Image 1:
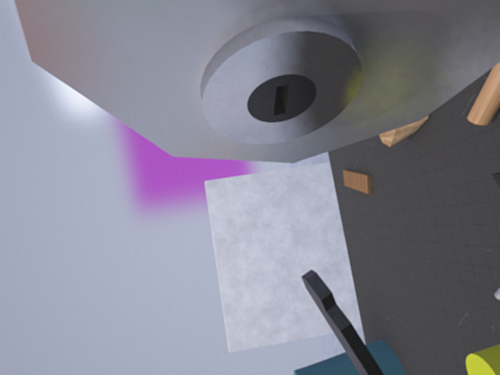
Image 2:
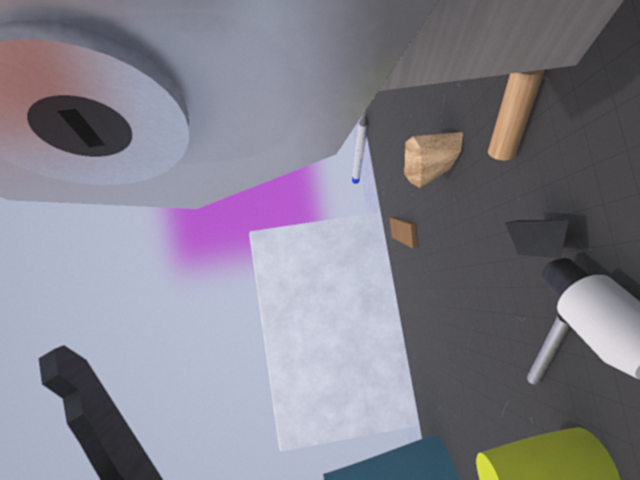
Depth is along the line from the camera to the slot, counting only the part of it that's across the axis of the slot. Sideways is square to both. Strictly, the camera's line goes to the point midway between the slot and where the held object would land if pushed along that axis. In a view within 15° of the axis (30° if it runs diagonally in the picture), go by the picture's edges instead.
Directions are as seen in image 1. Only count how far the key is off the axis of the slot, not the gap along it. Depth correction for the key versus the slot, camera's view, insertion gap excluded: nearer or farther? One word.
nearer
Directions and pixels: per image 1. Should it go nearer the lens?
Yes
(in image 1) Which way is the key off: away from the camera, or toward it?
away
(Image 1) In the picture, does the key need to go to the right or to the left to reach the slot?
It needs to go to the right.
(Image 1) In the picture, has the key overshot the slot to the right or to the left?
It has overshot to the left.
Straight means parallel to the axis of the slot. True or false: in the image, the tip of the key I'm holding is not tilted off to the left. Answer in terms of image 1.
False
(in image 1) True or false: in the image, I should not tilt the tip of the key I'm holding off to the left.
True
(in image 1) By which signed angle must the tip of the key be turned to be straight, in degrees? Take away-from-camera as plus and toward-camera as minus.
+28°
